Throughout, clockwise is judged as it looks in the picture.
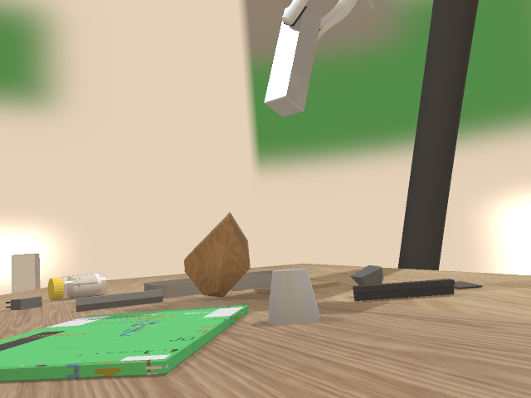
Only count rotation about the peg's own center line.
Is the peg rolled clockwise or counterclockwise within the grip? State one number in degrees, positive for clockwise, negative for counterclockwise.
-10
